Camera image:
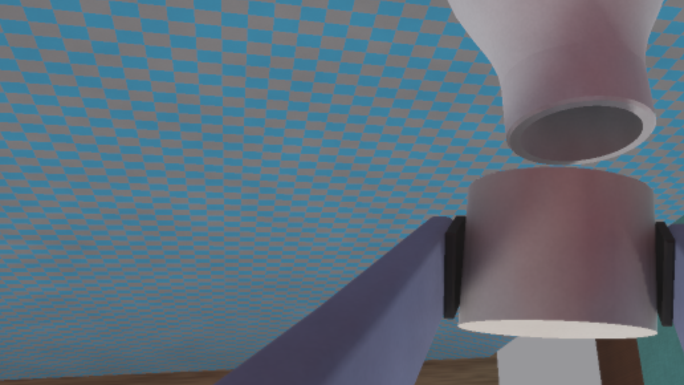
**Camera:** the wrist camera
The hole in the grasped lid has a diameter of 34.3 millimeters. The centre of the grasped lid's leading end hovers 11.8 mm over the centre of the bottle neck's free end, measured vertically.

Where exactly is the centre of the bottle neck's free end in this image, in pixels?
(581, 135)
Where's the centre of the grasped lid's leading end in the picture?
(560, 193)
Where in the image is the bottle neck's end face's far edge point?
(584, 163)
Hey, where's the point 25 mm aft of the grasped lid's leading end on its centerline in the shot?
(557, 317)
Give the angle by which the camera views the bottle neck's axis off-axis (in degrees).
65°
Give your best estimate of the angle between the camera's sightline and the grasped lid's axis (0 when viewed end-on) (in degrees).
75°
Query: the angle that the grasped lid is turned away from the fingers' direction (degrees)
64°
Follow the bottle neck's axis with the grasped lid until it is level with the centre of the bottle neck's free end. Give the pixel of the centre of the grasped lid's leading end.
(554, 142)
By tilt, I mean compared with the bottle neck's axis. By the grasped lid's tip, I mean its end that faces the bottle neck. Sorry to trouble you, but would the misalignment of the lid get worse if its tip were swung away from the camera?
No
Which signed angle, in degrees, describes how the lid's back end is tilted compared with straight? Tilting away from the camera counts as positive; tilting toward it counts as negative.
+6°
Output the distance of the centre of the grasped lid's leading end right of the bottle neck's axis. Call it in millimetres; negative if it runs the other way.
-6.1
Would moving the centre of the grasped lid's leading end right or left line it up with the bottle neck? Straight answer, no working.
Right
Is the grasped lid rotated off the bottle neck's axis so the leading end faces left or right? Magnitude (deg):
Right, 9°
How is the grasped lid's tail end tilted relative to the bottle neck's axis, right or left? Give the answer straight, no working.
Left
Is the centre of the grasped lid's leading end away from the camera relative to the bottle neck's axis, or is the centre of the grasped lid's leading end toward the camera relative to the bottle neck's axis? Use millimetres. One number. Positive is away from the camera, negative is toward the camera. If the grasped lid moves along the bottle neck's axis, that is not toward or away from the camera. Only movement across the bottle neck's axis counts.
1.5
